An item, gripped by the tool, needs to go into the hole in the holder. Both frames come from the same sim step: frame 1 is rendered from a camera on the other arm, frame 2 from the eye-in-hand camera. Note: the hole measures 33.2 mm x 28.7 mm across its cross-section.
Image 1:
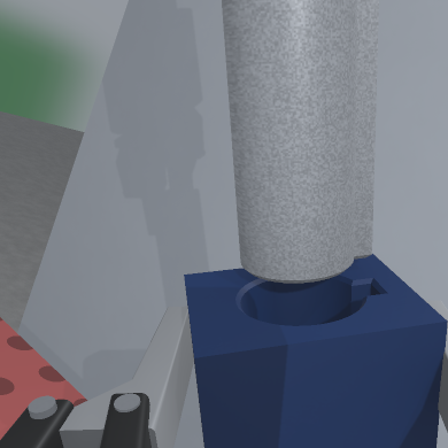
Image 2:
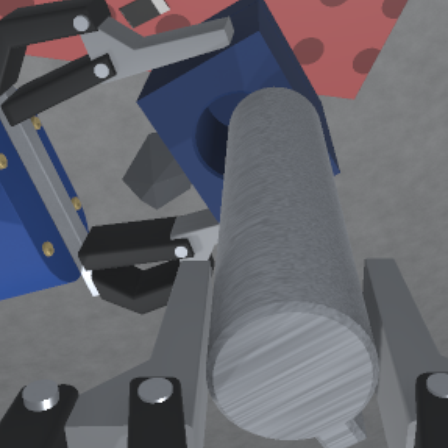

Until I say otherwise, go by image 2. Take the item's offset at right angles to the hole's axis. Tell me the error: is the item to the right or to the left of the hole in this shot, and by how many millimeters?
To the right, 10.5 millimeters
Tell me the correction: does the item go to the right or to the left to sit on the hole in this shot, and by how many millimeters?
To the left, 10.5 millimeters
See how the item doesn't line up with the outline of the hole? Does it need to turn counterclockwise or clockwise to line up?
clockwise
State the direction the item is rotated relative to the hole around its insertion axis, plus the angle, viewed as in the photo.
counterclockwise, 2°
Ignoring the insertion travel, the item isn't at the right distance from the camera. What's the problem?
It's too close to the camera.
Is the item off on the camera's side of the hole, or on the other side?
the camera's side
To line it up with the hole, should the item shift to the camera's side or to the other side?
the other side
